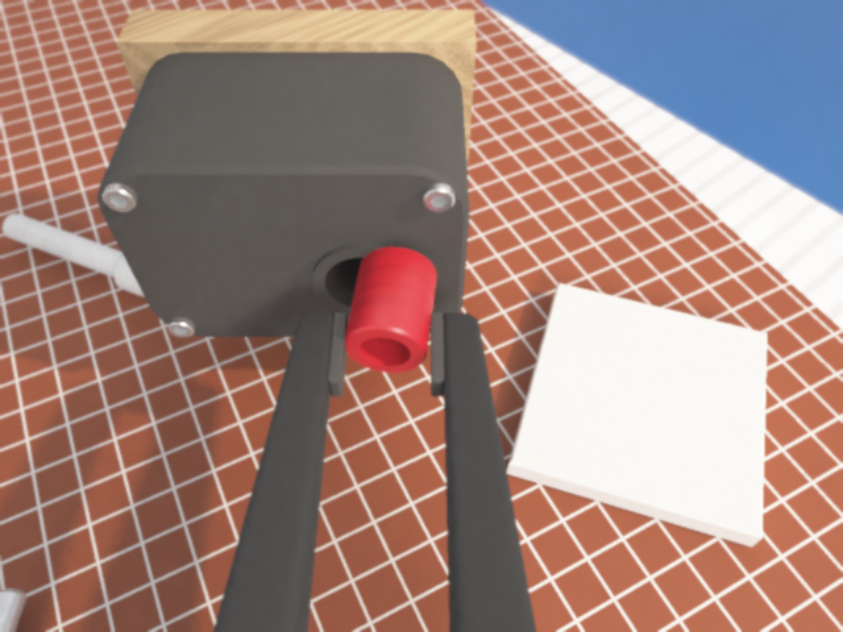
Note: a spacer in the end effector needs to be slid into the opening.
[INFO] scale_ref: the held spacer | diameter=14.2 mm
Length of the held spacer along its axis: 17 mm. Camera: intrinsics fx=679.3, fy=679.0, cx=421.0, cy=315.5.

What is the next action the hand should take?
Tilt the spacer's tail end 6° right, pivoting on its leading end. Shift the spacer 0.60 cm left and 0.49 cm farther from the camera. Then push it straight in.
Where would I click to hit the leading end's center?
(398, 273)
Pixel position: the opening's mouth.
(365, 284)
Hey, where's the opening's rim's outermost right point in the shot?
(406, 286)
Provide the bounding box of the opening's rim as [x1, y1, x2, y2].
[324, 257, 405, 309]
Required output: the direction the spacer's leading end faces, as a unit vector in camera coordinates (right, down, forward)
[0.11, -0.80, 0.59]
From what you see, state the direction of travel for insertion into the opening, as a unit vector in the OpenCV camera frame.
[0.00, -0.79, 0.61]
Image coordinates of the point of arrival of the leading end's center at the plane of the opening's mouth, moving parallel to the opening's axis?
(398, 269)
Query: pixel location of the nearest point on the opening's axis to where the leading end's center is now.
(365, 288)
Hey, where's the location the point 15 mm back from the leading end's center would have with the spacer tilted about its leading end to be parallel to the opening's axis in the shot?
(396, 339)
